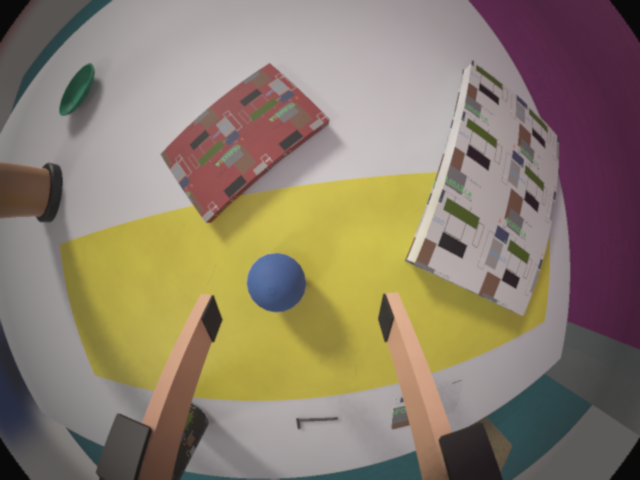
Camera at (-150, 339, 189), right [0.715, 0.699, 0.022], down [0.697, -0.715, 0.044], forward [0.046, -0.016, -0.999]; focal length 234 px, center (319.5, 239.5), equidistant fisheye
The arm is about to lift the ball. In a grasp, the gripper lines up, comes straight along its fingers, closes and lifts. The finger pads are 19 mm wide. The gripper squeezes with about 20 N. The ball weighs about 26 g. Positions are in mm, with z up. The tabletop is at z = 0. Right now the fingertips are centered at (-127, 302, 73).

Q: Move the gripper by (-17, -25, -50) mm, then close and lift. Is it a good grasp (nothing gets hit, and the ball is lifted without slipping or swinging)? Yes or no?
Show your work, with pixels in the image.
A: Open fingertips: (210, 292) and (322, 293)
Their height above the table: 22 mm
Way in: clear.
The fingers overlap it by 18 mm from their tips.
Width at the pads: 42 mm
Once gripped, the pads press on it about 10° from head-on.
Weight: about 26 g
Center of mass: (276, 282)
The pads can hold that.
Answer: Yes

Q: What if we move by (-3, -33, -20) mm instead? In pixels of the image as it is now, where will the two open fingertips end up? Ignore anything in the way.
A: (199, 324) and (330, 329)

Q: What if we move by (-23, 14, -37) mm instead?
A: (229, 253) and (357, 251)

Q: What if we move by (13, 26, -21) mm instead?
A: (271, 284) and (411, 279)

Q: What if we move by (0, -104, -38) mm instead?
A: (173, 364) and (267, 377)
